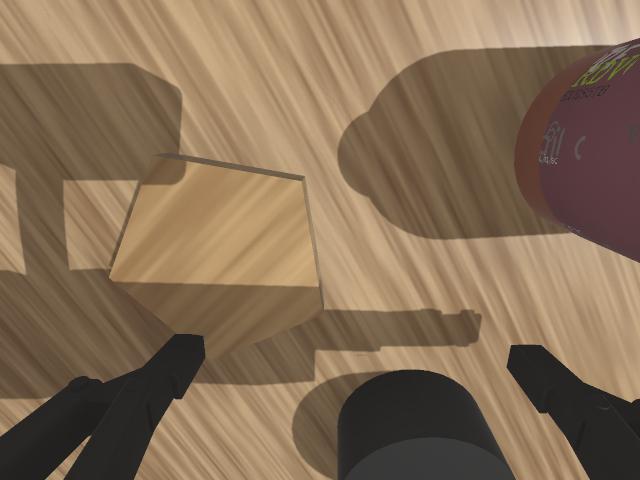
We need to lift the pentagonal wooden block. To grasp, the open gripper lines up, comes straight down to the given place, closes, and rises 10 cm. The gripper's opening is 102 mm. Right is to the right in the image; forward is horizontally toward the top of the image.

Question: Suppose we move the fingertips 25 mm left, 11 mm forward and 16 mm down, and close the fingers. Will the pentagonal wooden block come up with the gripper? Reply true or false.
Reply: false

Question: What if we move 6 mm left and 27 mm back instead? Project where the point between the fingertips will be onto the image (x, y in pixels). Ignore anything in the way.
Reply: [333, 413]

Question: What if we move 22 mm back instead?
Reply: [351, 404]

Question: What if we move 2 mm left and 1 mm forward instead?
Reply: [348, 347]

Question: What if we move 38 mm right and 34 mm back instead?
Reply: [454, 434]

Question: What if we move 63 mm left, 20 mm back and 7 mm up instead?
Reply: [169, 407]

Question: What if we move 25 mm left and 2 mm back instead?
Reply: [280, 354]
